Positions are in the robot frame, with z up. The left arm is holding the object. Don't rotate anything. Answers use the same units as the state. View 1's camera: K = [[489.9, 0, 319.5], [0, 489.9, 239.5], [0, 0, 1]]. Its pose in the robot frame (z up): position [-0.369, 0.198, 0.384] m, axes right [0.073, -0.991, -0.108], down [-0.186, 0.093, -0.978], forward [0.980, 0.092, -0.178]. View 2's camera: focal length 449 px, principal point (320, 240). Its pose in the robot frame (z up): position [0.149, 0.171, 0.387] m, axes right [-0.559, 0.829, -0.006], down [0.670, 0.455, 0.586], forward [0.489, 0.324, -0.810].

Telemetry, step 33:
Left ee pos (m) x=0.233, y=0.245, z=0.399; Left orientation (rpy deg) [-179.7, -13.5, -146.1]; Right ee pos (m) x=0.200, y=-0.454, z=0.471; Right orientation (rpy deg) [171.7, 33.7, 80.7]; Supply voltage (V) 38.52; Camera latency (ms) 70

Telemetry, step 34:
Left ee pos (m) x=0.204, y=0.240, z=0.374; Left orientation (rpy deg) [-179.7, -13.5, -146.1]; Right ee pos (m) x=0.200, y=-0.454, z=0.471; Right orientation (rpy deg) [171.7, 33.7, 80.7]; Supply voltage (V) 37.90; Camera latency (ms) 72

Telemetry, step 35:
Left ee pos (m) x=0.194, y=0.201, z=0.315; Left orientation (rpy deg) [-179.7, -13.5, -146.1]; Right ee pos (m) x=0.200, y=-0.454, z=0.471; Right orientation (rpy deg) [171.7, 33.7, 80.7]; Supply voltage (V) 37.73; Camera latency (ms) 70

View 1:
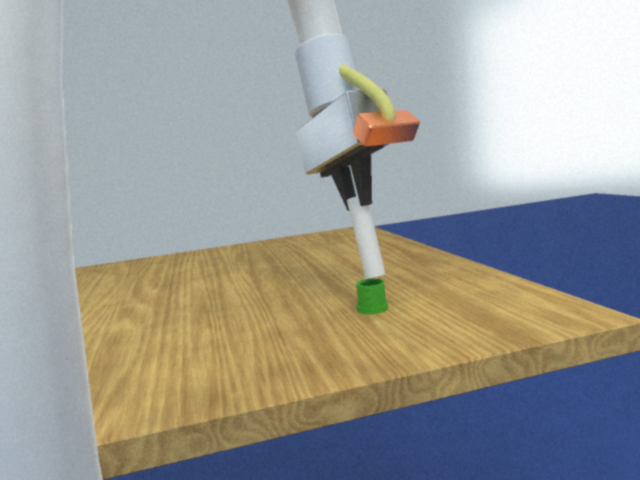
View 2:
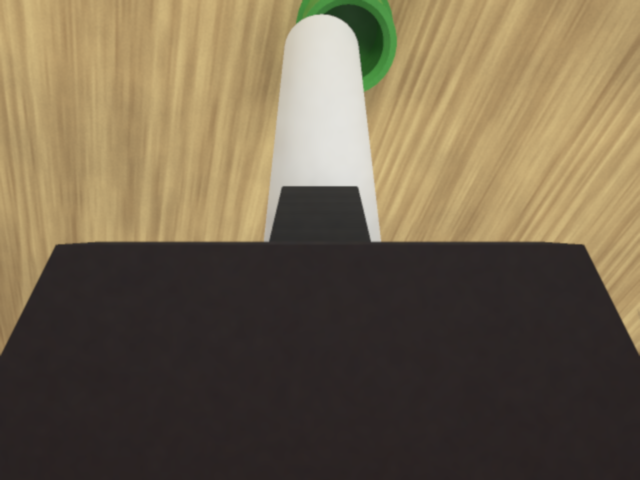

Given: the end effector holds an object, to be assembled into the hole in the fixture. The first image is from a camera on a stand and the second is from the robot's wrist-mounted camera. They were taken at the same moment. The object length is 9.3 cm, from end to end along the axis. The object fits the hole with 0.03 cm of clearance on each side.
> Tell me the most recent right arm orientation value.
[171.7, 33.7, 80.7]
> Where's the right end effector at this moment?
x=0.200, y=-0.454, z=0.471
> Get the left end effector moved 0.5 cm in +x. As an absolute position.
x=0.199, y=0.201, z=0.315
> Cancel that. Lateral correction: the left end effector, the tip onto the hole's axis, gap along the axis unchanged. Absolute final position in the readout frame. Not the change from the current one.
x=0.189, y=0.208, z=0.315
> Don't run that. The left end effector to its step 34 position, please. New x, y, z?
x=0.204, y=0.240, z=0.374
